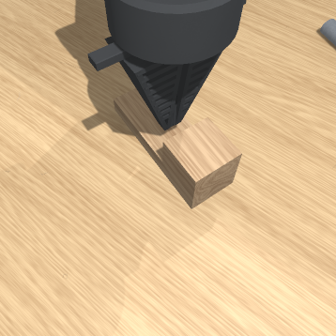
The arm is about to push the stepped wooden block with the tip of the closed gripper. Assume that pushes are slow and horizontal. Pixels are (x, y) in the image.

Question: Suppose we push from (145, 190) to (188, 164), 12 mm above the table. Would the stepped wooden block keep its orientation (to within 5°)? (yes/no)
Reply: no
